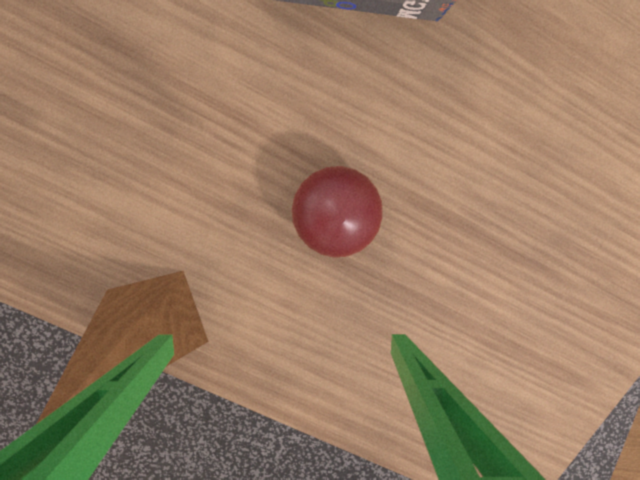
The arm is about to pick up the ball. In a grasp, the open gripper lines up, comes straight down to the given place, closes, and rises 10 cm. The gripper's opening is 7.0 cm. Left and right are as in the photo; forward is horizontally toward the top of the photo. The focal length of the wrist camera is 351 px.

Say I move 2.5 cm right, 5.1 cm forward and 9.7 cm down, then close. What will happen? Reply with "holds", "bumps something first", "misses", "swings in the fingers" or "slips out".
slips out
